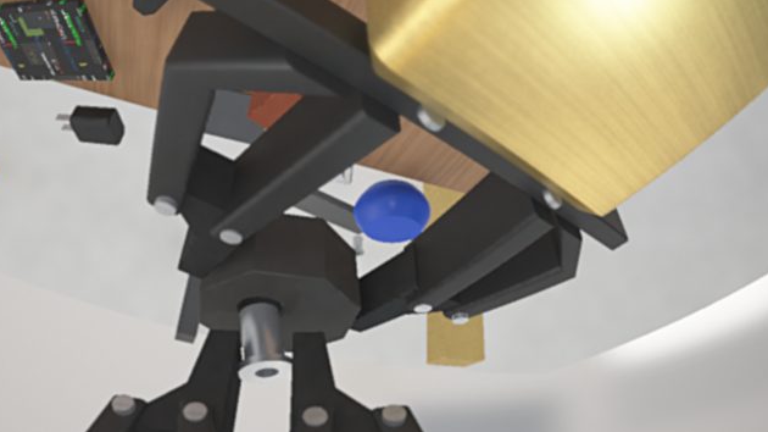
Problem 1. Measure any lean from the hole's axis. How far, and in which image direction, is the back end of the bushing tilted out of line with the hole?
9.4° to the right
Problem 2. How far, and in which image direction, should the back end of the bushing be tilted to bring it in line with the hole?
9.4° to the left
